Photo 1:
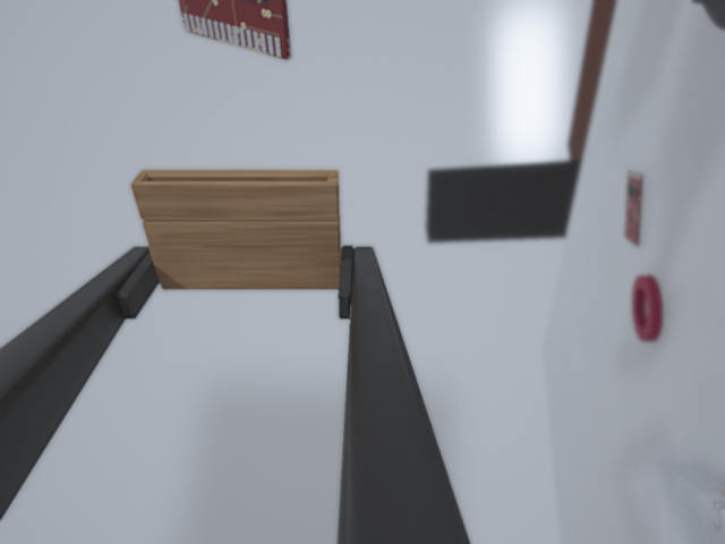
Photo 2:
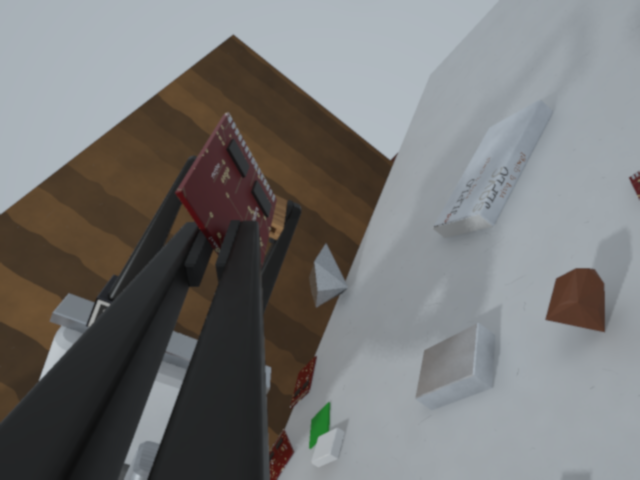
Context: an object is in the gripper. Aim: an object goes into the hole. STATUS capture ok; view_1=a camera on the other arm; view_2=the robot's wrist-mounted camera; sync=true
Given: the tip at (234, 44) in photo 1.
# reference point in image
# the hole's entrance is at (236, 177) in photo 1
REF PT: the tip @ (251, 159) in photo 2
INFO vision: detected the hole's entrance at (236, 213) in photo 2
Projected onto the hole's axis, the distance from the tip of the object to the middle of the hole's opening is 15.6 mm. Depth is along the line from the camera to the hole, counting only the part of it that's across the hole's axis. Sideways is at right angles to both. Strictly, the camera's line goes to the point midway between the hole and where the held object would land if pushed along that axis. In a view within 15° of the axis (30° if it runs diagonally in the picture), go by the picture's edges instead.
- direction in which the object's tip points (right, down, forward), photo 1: [0.00, 0.77, 0.64]

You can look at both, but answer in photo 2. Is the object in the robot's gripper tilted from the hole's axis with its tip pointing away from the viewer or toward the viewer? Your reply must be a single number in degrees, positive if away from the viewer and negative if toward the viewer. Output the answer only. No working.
-3
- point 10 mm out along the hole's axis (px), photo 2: (231, 227)
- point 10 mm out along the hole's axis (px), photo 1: (228, 122)
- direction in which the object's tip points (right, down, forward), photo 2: [0.02, -0.55, 0.83]

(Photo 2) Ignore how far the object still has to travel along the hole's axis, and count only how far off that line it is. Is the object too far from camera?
No

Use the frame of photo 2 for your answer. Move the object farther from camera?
Yes
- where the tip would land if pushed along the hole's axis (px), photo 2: (257, 142)

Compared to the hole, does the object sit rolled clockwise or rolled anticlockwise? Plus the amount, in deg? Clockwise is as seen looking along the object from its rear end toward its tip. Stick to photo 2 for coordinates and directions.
clockwise, 39°

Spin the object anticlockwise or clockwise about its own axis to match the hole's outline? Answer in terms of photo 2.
anticlockwise

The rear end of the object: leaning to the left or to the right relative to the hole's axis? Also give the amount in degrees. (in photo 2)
0°

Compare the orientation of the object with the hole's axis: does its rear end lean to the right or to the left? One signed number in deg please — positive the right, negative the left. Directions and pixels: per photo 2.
0
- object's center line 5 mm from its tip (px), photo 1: (230, 18)
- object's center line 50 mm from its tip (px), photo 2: (217, 250)

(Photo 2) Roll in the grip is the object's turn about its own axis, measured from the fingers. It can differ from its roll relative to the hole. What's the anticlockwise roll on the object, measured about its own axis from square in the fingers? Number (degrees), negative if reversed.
22
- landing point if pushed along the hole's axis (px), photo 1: (245, 119)

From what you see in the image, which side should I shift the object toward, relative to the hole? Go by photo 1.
The left
